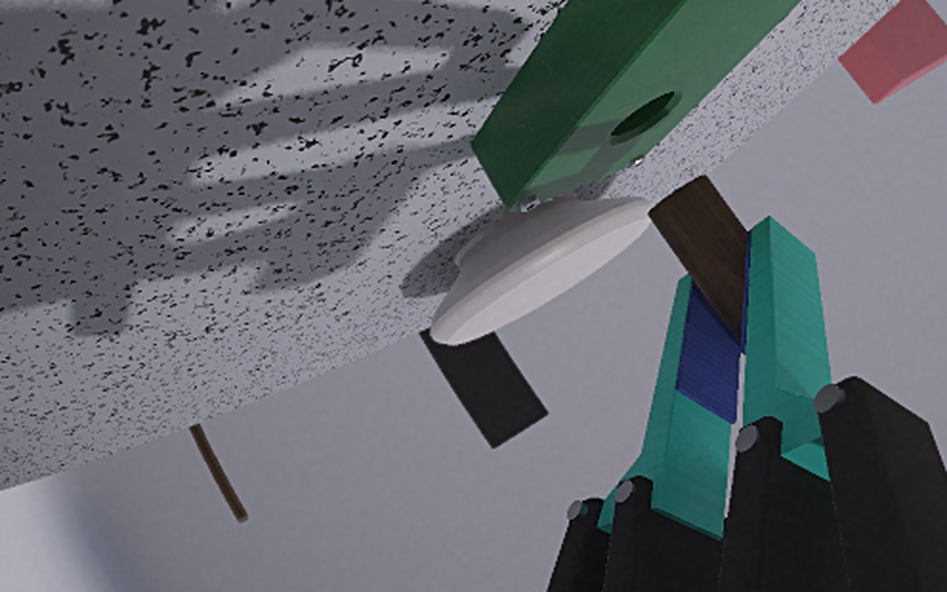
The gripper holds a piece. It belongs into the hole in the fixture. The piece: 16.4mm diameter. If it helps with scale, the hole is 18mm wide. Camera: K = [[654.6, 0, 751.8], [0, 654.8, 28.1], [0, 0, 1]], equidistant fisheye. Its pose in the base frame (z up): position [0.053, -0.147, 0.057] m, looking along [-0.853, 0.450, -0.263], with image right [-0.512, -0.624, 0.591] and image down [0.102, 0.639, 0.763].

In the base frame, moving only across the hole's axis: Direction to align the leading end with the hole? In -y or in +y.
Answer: -y

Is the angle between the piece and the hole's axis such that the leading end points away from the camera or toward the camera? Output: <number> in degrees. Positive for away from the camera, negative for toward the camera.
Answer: 0

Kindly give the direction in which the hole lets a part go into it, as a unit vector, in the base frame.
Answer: [0.00, 0.00, -1.00]

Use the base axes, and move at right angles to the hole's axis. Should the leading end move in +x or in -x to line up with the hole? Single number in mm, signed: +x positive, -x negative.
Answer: -2

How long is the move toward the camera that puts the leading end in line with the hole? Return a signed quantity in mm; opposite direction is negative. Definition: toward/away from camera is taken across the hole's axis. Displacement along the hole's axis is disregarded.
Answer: 1

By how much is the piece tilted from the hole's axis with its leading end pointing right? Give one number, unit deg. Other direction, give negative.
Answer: 0

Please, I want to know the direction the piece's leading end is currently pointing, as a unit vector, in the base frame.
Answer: [0.00, 0.00, -1.00]

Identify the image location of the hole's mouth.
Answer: (645, 118)

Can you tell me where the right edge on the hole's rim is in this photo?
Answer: (677, 96)

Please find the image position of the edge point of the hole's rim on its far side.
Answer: (650, 126)

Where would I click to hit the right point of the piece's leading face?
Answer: (706, 174)

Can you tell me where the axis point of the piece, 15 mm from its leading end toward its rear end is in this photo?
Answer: (715, 248)

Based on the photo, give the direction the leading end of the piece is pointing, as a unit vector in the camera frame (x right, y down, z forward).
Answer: [-0.59, -0.77, 0.26]

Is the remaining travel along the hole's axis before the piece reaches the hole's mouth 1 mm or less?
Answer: No

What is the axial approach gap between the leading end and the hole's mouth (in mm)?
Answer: 19

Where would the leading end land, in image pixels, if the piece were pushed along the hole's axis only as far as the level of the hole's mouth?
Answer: (631, 129)
